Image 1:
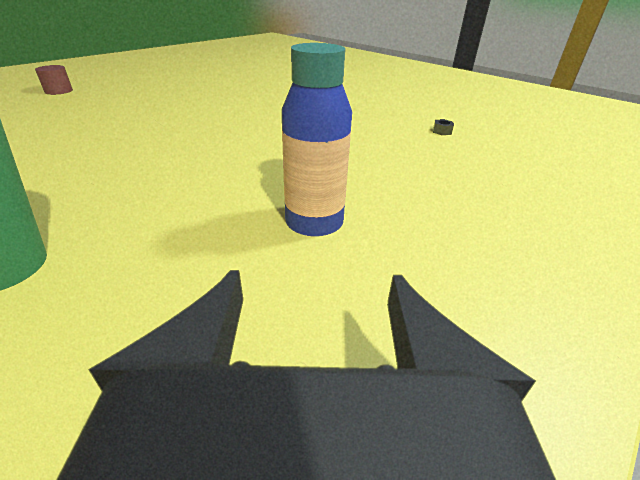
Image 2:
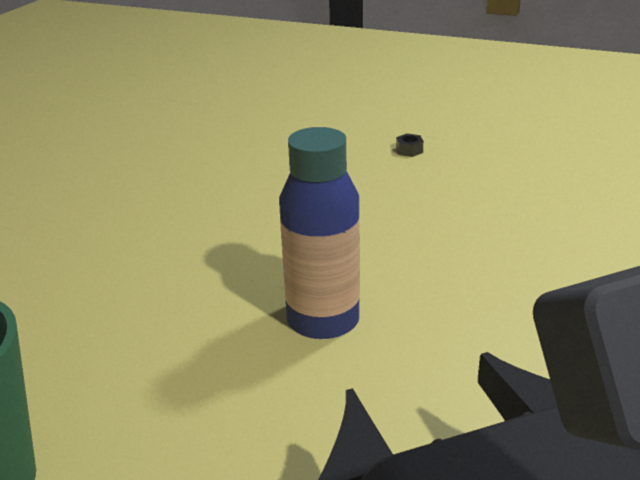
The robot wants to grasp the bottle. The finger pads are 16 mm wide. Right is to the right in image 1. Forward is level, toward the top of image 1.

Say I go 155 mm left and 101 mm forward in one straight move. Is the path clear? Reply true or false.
false
